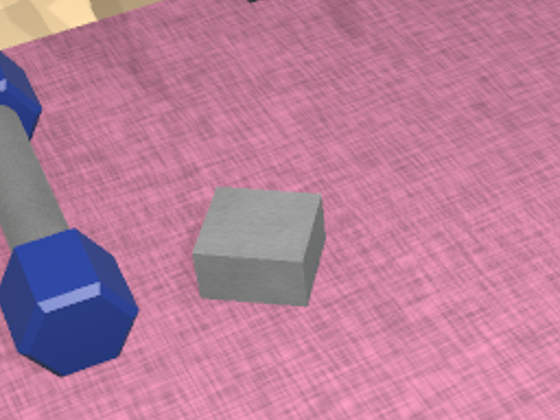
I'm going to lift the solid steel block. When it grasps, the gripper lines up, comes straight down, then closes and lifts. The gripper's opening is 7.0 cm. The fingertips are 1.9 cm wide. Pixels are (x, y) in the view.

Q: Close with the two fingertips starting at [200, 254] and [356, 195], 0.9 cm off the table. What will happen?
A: A finger hits the solid steel block on the way in.
